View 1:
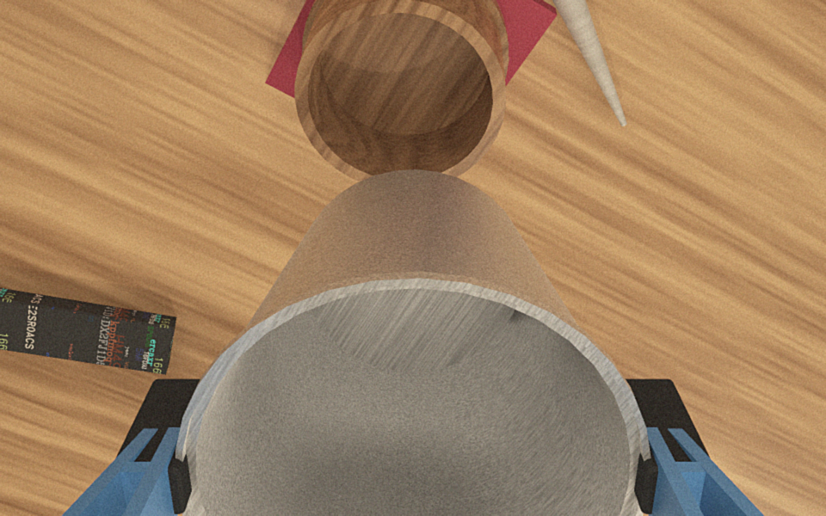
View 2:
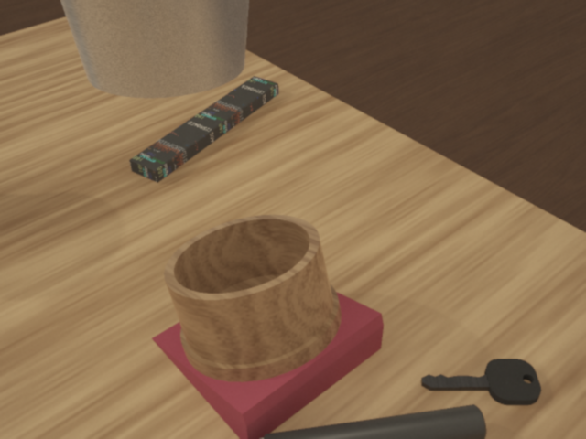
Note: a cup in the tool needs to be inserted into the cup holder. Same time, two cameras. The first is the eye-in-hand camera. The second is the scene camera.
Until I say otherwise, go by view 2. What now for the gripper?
Tilt the cup's back end 9° left and 9° away from the camera, pivoting on its leading end. Shift the cup 6.6 mm right and 3.8 mm away from the camera. Then guide it straight in.
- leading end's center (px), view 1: [413, 276]
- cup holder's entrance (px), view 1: [400, 102]
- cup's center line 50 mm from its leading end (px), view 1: [413, 414]
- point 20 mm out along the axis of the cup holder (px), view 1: [395, 137]
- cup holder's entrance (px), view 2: [241, 253]
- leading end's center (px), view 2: [167, 67]
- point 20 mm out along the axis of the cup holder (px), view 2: [228, 205]
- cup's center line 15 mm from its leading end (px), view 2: [161, 20]
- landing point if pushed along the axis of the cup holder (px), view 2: [225, 262]
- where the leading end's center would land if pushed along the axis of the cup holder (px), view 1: [424, 113]
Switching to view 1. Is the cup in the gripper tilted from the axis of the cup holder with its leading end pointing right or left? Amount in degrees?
left, 1°
